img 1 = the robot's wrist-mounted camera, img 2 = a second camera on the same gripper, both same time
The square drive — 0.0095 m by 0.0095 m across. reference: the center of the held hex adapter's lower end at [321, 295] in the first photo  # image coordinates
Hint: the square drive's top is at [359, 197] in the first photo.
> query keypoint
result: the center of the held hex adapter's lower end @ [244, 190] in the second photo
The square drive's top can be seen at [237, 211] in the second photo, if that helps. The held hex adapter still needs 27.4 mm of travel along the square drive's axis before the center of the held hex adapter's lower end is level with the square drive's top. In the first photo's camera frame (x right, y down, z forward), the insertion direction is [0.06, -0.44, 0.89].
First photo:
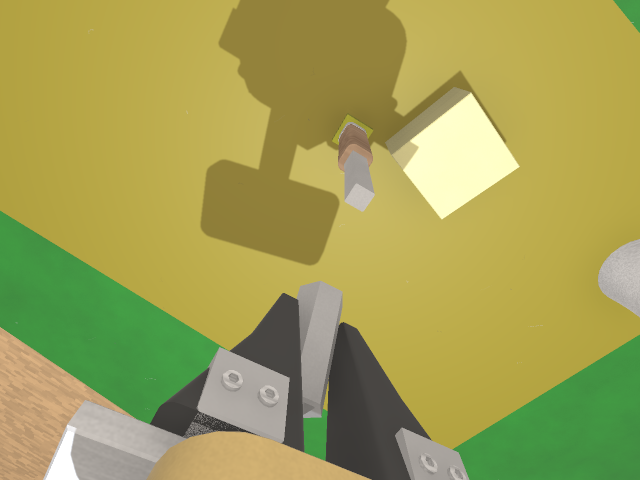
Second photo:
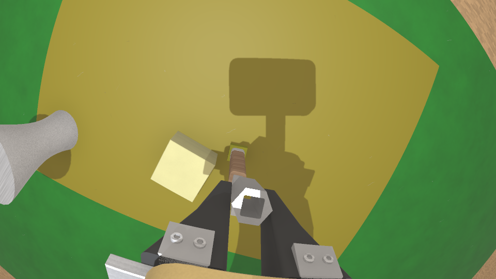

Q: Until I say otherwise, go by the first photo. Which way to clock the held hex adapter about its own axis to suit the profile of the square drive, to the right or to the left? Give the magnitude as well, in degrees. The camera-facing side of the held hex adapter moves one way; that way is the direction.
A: 0 degrees
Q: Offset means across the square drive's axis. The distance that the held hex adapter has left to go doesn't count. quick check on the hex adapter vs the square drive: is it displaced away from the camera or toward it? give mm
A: away from the camera, 30.8 mm
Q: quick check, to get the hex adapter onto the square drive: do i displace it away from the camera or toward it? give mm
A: toward the camera, 30.8 mm
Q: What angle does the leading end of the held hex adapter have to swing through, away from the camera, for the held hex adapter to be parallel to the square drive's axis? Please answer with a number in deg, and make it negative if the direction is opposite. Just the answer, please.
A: +17
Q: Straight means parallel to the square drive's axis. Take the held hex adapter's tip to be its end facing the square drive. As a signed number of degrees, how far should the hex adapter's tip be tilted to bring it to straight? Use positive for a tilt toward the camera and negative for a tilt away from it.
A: -17°
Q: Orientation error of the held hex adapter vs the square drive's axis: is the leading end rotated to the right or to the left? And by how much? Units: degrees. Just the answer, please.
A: 9 degrees right
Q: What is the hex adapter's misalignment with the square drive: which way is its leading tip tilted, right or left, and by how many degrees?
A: Right, 9 degrees
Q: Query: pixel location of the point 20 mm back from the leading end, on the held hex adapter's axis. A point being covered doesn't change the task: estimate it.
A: [310, 339]
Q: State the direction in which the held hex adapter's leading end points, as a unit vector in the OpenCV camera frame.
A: [0.20, -0.67, 0.71]
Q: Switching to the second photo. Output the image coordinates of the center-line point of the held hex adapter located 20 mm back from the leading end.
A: [247, 196]
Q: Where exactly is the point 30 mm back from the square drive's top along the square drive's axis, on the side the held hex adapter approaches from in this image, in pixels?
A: [237, 235]
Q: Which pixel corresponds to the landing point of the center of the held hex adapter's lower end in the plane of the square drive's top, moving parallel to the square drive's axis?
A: [243, 172]
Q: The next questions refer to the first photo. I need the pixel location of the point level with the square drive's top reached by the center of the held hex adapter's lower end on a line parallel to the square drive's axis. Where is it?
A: [324, 261]
